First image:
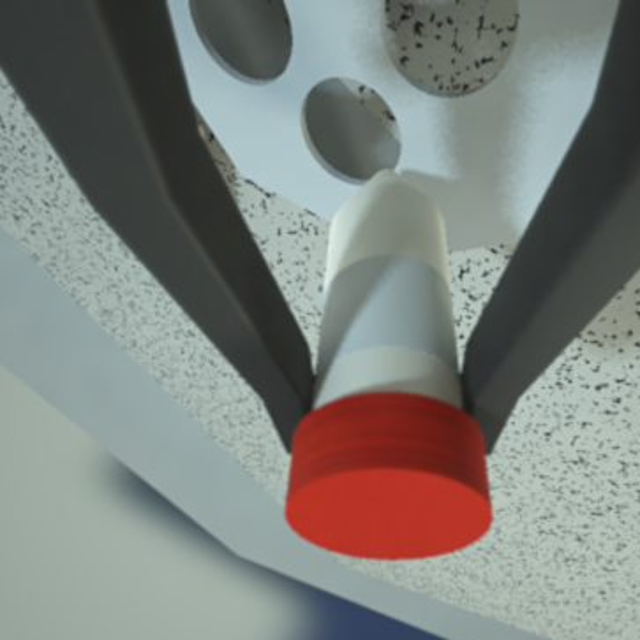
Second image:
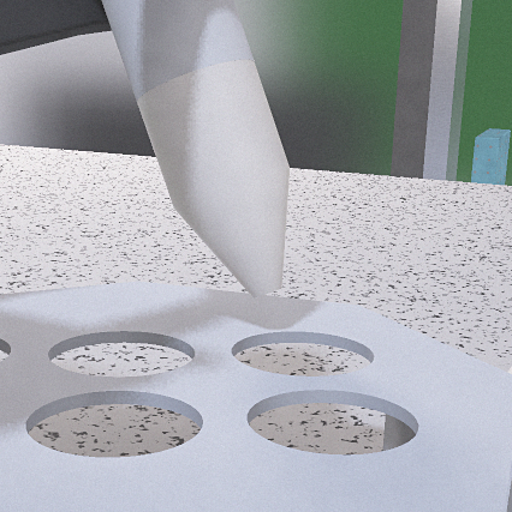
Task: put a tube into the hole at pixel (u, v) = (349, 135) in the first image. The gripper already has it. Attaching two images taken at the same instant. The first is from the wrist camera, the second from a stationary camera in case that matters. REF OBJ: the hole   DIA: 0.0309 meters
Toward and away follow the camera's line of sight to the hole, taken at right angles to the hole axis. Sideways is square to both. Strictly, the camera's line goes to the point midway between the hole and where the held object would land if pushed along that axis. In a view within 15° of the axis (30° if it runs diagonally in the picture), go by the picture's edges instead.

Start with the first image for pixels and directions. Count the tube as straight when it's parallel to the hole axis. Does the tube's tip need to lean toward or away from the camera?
It needs to lean toward the camera.
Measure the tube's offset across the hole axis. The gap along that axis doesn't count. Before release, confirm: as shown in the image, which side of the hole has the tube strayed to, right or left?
Right
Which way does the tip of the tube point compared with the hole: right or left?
Left
